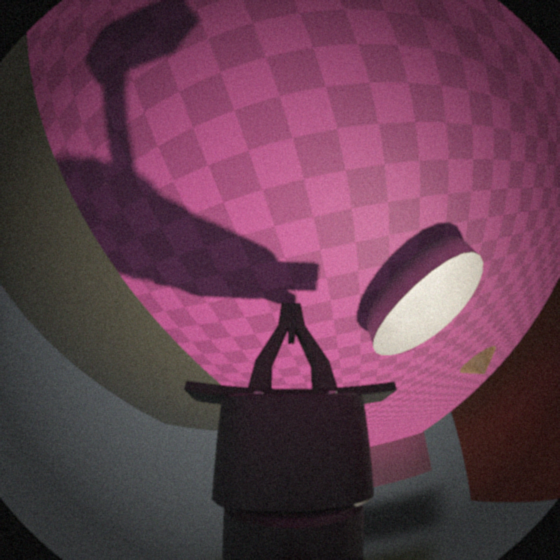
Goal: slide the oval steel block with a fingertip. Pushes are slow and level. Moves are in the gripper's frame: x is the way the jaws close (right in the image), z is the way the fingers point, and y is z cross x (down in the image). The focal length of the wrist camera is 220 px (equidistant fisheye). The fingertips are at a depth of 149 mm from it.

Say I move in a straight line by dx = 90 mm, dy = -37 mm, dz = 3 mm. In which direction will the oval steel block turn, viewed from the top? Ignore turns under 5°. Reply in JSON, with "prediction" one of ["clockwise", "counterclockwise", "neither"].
{"prediction": "clockwise"}

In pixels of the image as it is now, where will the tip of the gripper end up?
(424, 268)

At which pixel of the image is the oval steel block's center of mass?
(423, 302)

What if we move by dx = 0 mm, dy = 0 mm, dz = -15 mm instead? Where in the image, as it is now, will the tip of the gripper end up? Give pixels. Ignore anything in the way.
(291, 325)

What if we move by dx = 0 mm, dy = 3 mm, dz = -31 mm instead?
(291, 348)

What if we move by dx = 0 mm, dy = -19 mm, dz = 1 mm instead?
(292, 286)

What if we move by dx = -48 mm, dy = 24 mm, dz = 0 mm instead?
(226, 324)
